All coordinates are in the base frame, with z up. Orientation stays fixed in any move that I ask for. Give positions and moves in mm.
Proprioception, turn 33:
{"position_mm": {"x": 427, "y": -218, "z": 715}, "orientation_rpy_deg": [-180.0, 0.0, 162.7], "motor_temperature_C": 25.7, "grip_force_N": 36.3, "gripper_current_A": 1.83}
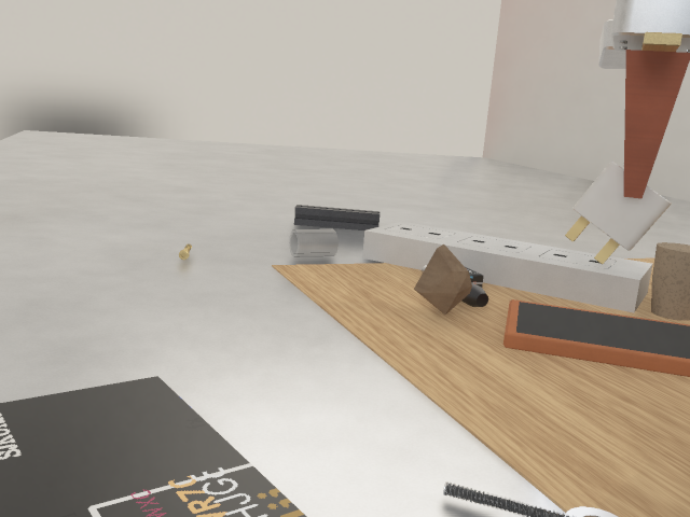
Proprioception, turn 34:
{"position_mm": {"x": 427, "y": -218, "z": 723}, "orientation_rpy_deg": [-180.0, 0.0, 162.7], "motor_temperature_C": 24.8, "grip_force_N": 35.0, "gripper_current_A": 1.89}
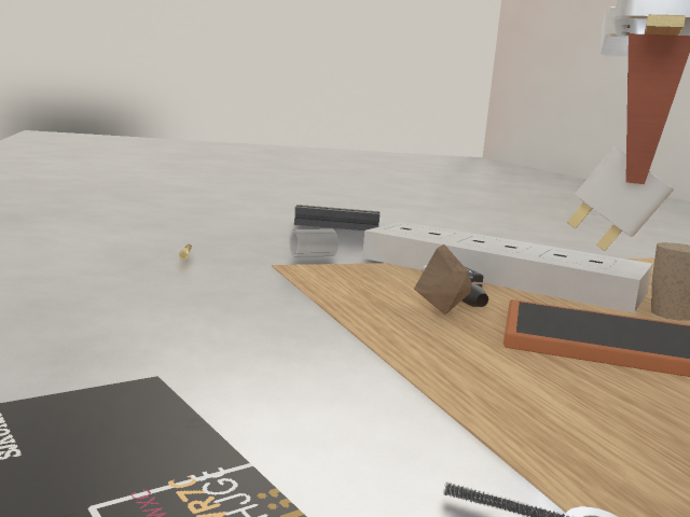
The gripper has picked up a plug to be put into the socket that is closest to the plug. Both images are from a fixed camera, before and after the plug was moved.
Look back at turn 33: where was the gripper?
{"x": 427, "y": -218, "z": 715}
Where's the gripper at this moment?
{"x": 427, "y": -218, "z": 723}
